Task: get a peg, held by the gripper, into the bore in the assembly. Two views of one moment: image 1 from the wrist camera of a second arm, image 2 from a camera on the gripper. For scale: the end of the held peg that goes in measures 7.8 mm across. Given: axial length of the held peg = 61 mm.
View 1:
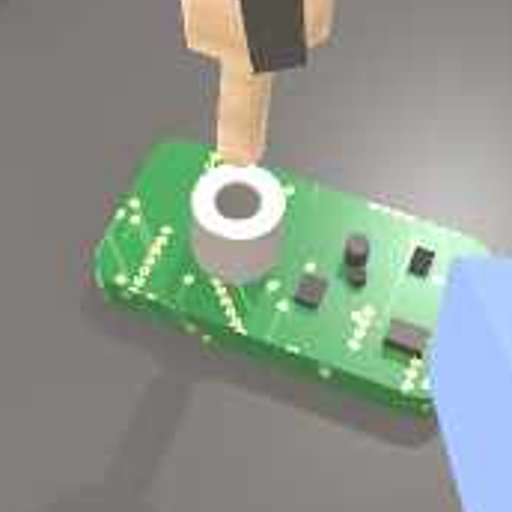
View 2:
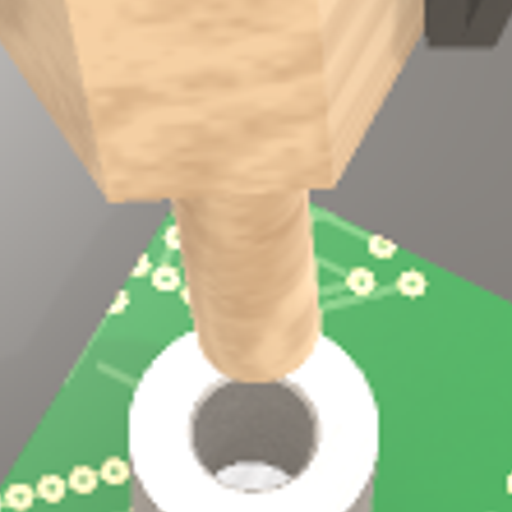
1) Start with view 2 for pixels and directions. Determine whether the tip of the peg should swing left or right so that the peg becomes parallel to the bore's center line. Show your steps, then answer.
Tip at (258, 330)
30 mm back along its center line: (223, 81)
If it were straight, that would be at (267, 70)
The difference has a component of 43.5 px left
At about 18.62 px/mm, that's 43.5 / 18.62 = 2.3 mm
Its rear end leans asin(2.3 / 30) = 4° that way, so its tip points right
Final answer: Left
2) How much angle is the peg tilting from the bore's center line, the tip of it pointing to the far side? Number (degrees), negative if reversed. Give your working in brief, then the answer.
If it were straight, the peg would be seen about 27° from end-on
It's seen about 26° from end-on
Its rear end leans 27 - 26 = 1° to the near side, so its tip points to the far side
Final answer: +1
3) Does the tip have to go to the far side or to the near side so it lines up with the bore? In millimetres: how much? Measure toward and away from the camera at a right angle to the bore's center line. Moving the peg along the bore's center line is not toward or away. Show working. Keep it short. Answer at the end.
View 2: tip at (258, 330), bore at (253, 431)
View 1: tip at (239, 150), bore at (238, 200)
Let g be the gap along the axis, d the offset away from view 2's camera, and s the offset to the right in view 2
s ≈ 0.1 mm
In view 2 it looks 6.1 mm out along the axis: 0.43 g + 0.9 d = 6.1
In view 1 it looks 8.3 mm out along the axis: 0.58 g - 0.09 d + 0.81 s = 8.3
Solving: g = 14.2 mm, d = 0.0 mm
Final answer: 0.0 mm
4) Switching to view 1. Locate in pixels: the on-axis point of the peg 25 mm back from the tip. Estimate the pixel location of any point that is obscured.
(248, 59)
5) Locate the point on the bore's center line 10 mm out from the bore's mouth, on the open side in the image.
(239, 166)
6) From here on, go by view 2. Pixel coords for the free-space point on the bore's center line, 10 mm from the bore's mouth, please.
(256, 362)
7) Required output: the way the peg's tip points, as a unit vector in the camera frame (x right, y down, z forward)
[0.08, 0.21, 0.97]
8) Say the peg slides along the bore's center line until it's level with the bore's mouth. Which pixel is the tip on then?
(254, 429)
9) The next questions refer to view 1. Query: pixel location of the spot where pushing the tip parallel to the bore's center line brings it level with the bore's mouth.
(237, 200)
